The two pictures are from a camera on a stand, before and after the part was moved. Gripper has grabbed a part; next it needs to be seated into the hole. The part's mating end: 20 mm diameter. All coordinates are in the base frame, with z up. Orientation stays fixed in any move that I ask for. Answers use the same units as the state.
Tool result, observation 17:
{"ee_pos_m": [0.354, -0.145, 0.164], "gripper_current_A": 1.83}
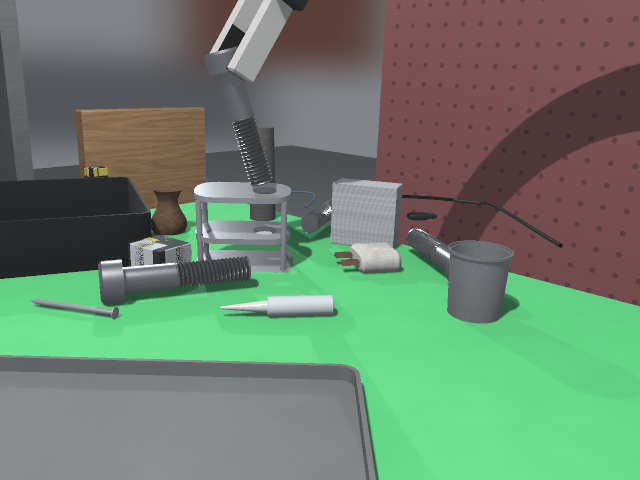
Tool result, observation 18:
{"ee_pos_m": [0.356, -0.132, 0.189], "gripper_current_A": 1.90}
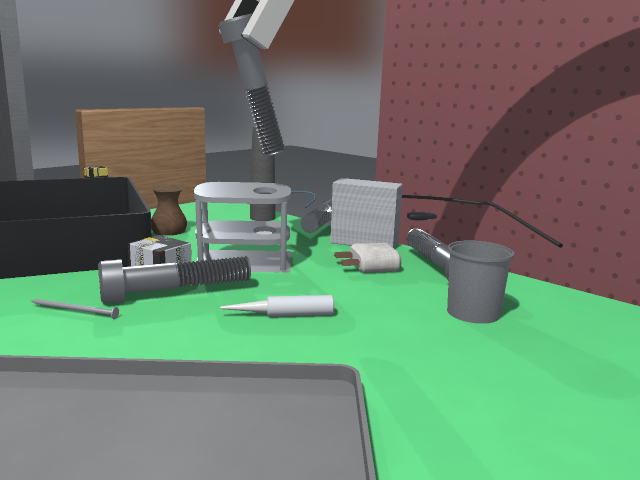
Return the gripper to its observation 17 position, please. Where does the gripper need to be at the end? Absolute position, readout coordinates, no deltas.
[0.354, -0.145, 0.164]

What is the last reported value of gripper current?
1.90 A

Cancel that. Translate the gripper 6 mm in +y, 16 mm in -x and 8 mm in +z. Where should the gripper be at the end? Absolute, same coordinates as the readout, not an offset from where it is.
[0.340, -0.126, 0.197]
